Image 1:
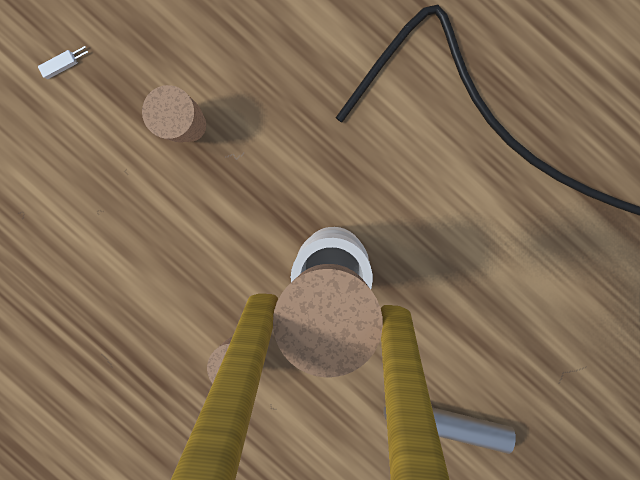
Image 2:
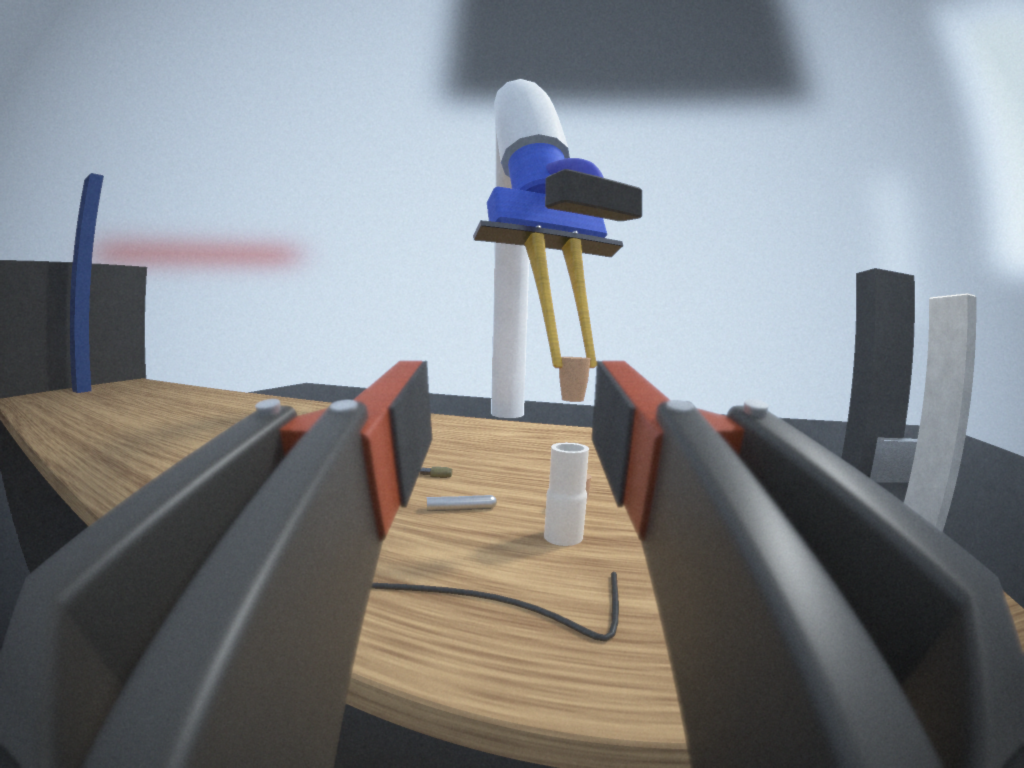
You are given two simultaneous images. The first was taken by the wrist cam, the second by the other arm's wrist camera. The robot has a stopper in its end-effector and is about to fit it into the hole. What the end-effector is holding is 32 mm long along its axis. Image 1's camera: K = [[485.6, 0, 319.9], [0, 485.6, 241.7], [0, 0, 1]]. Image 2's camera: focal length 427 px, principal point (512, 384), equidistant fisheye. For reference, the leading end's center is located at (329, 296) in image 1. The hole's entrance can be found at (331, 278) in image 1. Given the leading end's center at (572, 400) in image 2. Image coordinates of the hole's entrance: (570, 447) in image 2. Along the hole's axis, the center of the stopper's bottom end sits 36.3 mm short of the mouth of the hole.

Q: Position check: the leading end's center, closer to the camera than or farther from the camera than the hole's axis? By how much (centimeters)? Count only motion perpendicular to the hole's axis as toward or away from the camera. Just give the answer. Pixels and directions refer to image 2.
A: 0.00 cm
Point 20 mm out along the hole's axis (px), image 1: (330, 287)
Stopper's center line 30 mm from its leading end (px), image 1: (327, 321)
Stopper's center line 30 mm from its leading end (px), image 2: (574, 359)
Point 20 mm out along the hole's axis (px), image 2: (571, 421)
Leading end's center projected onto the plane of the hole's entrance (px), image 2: (570, 447)
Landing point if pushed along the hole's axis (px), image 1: (331, 278)
